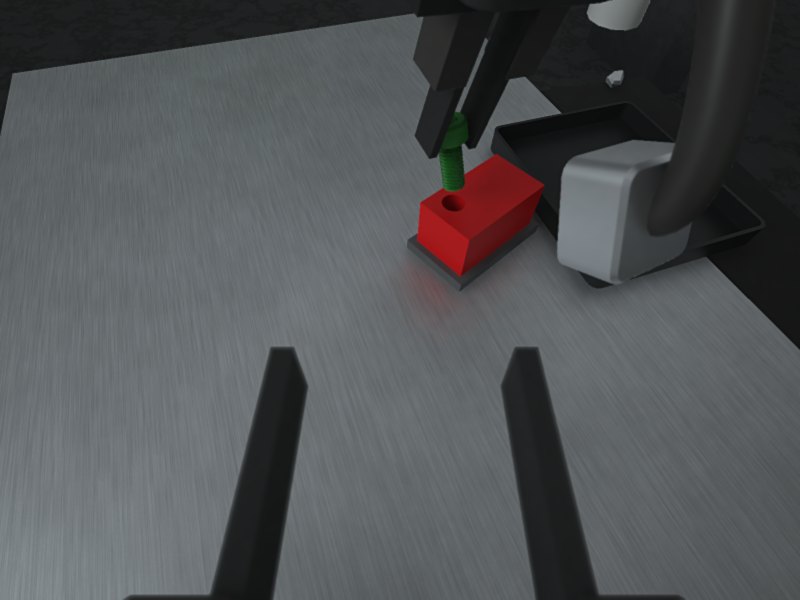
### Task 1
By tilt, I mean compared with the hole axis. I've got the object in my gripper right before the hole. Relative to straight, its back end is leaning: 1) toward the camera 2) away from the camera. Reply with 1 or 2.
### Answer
2

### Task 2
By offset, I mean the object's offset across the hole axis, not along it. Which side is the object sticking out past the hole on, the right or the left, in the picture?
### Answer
left

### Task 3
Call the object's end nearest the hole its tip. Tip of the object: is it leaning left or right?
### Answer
Right.
